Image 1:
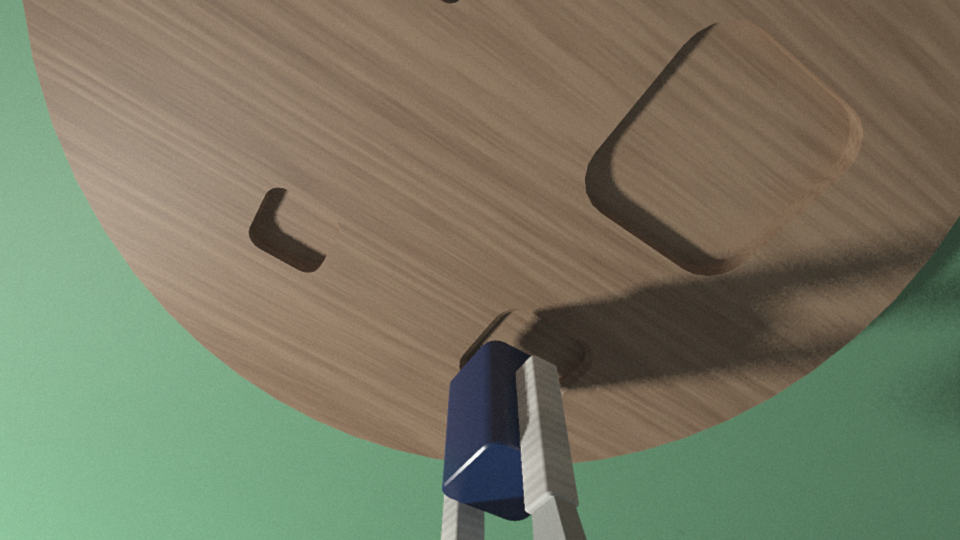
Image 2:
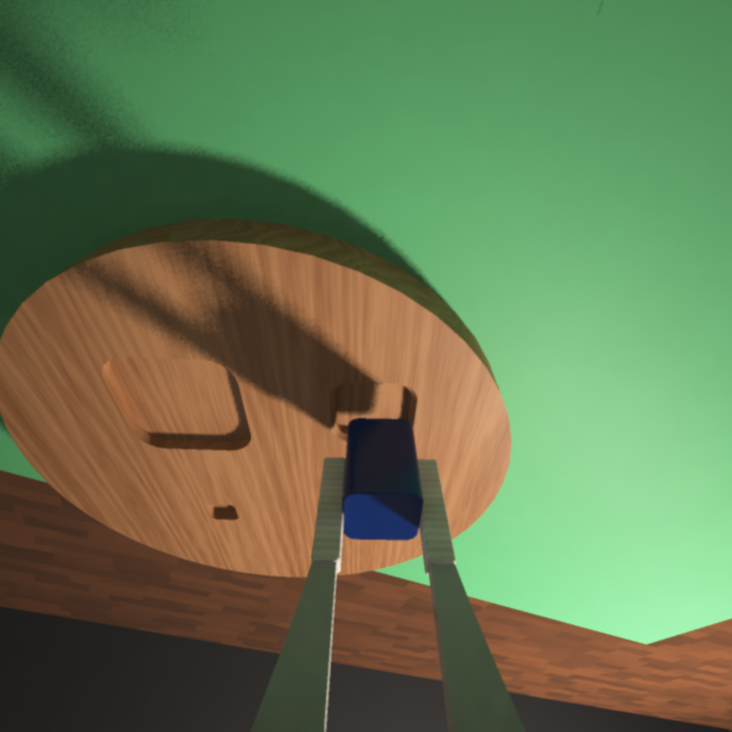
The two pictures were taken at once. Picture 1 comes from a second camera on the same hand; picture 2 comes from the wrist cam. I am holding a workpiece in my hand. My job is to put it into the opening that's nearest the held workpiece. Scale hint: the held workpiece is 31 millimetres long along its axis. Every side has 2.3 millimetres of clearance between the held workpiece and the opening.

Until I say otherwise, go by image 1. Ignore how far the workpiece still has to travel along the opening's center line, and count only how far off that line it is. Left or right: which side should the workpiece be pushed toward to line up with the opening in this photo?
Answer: right
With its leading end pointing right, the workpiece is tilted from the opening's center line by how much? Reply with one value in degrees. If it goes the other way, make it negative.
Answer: -3
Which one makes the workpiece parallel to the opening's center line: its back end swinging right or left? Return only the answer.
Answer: left
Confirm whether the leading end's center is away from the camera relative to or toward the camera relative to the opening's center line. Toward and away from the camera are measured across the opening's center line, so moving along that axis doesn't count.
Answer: toward
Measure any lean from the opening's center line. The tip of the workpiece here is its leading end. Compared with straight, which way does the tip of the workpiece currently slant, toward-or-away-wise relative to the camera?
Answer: Toward the camera
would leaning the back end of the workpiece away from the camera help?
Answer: no
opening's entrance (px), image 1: (525, 363)
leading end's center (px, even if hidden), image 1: (502, 379)
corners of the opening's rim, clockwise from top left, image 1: (513, 306), (595, 355), (535, 412), (457, 370)
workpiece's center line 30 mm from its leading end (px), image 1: (507, 480)
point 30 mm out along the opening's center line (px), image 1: (527, 450)
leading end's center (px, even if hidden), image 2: (379, 441)
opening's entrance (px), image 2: (372, 414)
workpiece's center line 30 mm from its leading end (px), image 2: (381, 515)
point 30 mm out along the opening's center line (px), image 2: (371, 485)
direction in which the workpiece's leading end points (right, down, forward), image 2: [0.01, -0.56, 0.83]
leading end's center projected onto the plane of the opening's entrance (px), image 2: (379, 425)
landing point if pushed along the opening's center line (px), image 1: (503, 360)
